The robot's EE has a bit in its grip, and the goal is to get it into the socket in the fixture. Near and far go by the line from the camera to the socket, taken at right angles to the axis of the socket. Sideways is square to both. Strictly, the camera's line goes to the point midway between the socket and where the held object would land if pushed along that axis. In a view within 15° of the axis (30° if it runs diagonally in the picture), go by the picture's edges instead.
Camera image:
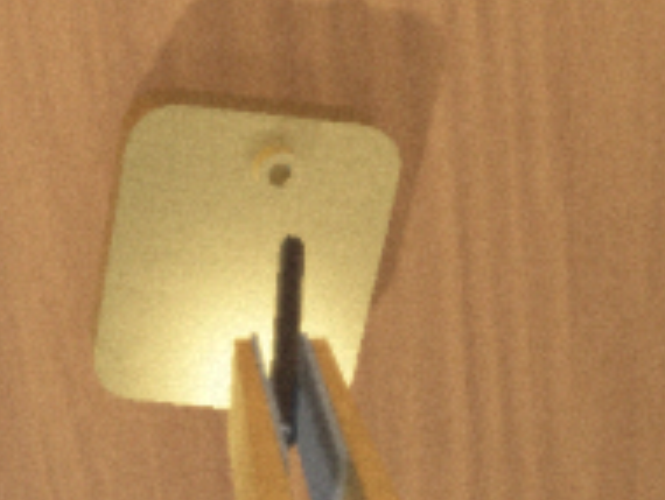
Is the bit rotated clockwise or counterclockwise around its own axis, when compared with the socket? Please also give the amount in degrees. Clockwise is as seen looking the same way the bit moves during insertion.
Hard to tell from this view: probably between 14° clockwise and 31° counterclockwise. A closer look or another angle would help.
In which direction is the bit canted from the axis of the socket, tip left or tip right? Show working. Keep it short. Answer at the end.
Tip at [292, 244]
30 mm back along its center line: [286, 343]
If it were straight, that would be at [342, 332]
The difference has a component of 53.7 px left
At about 7.45 px/mm, that's 53.7 / 7.45 = 7.2 mm
Its tail end leans asin(7.2 / 30) = 14° that way, so its tip points right
Final answer: right
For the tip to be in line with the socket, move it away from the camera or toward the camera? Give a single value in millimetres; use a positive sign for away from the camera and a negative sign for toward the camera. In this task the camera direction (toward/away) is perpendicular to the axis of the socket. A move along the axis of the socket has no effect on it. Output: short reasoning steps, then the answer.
Tip at [292, 244], socket at [280, 175]
Gap along the axis ≈ 44.3 mm
Pushed straight in, it lands at [239, 152]
Its miss has a component of 40.2 px toward the camera
Scale that way ≈ 4.82 px/mm
Offset = 40.2 / 4.82 = 8.3 mm
Final answer: 8.3
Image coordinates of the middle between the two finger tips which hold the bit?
[274, 381]
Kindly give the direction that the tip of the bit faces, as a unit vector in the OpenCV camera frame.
[0.19, -0.39, 0.90]
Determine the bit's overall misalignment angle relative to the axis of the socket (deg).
15
